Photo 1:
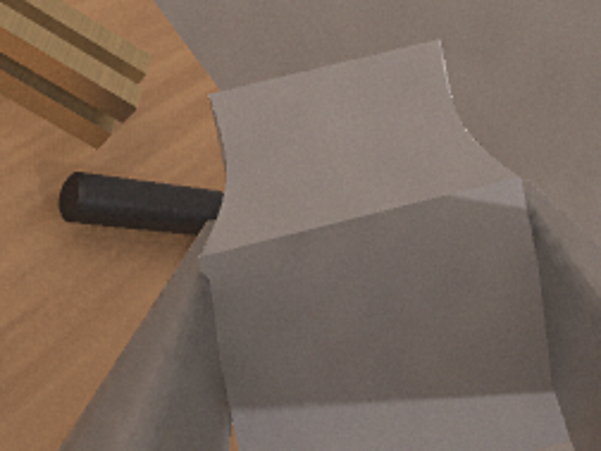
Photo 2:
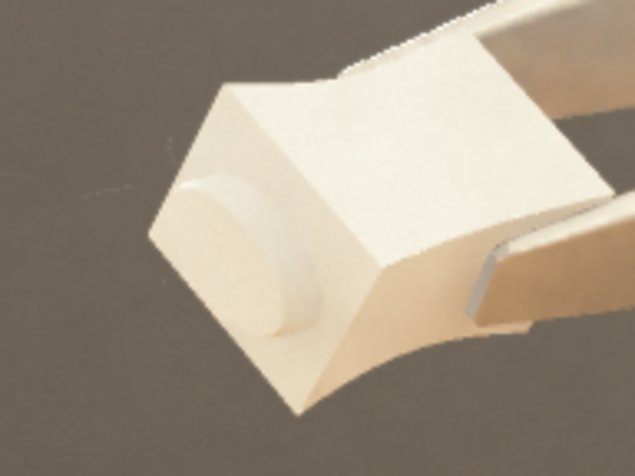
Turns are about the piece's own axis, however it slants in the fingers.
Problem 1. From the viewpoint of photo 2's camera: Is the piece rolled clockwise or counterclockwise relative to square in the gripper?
Clockwise
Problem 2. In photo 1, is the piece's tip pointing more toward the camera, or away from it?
Away
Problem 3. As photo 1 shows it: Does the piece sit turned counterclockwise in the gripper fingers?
Yes
